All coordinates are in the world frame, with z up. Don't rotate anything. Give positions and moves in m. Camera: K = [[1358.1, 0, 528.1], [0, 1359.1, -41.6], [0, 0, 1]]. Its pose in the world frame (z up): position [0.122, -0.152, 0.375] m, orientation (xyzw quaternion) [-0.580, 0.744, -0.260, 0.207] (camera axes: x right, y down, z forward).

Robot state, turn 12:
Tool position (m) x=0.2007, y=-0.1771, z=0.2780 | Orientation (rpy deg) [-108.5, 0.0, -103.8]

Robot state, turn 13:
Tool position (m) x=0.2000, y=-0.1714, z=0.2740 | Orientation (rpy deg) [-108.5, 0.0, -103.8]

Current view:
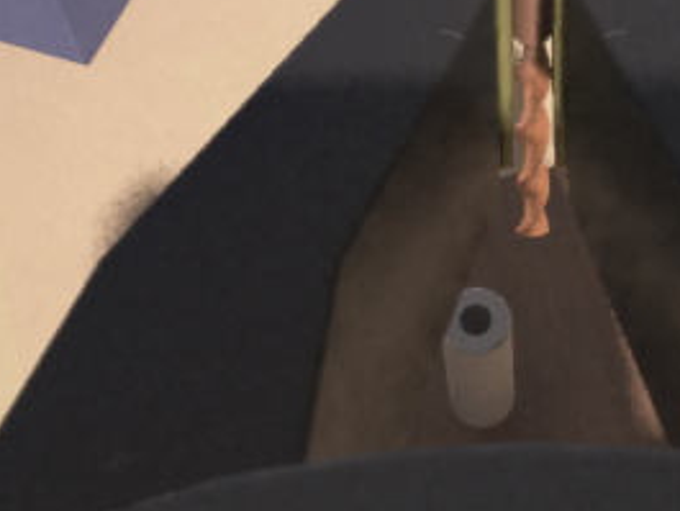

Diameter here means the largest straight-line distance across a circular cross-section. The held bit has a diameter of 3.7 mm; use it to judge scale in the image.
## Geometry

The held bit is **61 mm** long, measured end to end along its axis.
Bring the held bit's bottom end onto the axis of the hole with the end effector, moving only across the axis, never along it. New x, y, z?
x=0.2020, y=-0.1645, z=0.2740
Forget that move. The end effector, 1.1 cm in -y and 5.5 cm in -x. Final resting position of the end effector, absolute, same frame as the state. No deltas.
x=0.1450, y=-0.1824, z=0.2740
